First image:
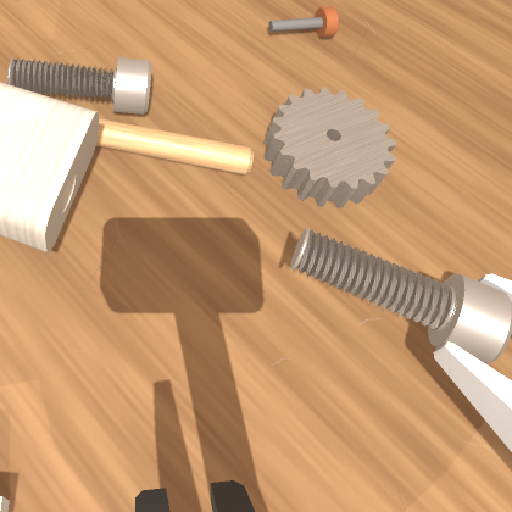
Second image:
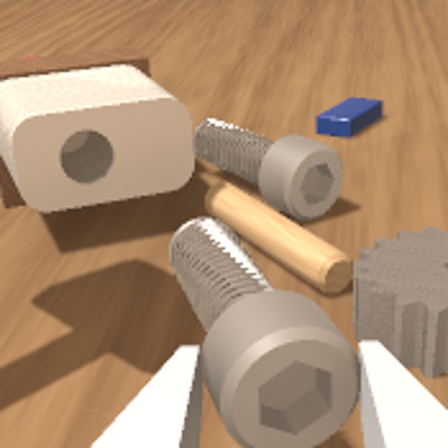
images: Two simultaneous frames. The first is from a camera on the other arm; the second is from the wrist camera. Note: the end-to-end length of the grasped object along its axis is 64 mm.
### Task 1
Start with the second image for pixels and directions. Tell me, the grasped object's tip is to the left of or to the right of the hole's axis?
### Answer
Right
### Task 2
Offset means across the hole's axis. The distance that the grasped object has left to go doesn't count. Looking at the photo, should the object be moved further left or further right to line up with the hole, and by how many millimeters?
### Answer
Further left, 7.5 mm
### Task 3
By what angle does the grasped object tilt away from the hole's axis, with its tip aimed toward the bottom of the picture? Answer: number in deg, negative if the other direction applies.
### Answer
0
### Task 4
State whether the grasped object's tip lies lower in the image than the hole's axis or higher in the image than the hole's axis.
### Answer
Higher
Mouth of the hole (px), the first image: (68, 193)
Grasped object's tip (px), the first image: (298, 248)
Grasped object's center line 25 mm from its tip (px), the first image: (371, 278)
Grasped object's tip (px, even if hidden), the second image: (202, 249)
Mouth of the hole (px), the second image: (87, 157)
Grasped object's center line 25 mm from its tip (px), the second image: (232, 297)
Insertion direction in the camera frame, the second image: [-0.37, -0.49, 0.79]
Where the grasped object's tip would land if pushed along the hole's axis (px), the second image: (111, 146)
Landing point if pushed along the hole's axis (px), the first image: (75, 174)
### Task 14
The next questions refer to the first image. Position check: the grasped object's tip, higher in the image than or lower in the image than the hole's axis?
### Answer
Higher
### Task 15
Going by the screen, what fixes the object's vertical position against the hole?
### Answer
Bring it lower
